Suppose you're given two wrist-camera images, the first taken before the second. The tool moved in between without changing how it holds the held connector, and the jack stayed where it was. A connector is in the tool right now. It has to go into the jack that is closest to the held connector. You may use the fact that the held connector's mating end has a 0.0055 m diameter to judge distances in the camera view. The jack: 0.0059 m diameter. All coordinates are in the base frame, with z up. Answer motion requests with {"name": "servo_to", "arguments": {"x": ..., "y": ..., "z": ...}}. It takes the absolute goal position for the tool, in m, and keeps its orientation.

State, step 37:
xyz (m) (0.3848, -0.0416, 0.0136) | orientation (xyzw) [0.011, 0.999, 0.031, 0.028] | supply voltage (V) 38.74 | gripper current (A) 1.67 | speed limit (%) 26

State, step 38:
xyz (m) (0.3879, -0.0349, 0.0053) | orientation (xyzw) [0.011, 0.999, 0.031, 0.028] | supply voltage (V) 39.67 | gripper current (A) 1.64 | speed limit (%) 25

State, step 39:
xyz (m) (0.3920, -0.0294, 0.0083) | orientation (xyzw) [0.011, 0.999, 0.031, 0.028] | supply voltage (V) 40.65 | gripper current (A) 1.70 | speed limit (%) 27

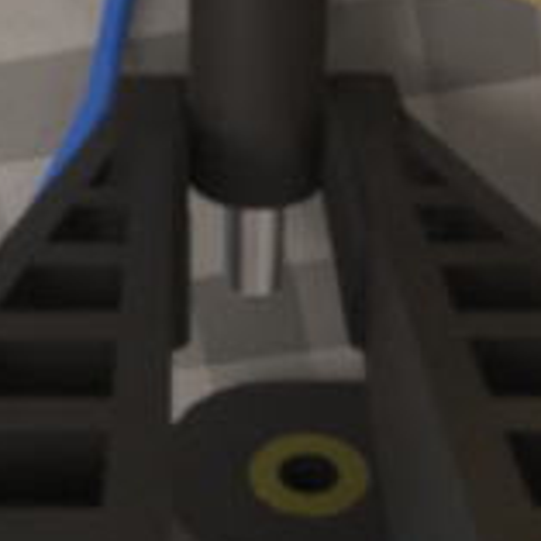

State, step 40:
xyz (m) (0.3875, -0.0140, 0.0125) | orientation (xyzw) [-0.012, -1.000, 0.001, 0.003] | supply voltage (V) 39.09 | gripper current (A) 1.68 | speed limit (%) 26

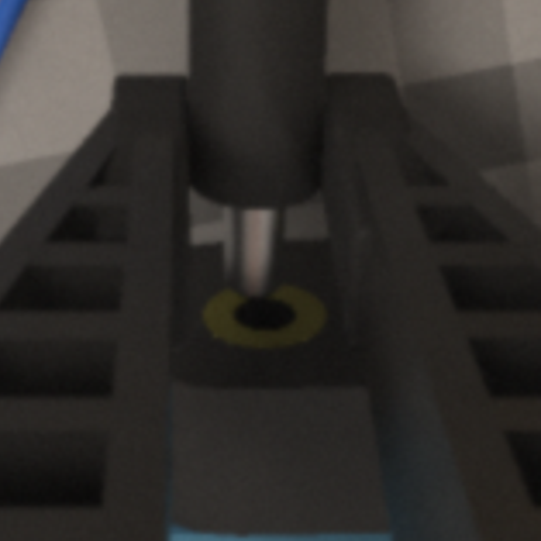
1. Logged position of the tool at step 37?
(0.3848, -0.0416, 0.0136)
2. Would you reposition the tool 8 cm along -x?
{"name": "servo_to", "arguments": {"x": 0.3075, "y": -0.0140, "z": 0.0125}}
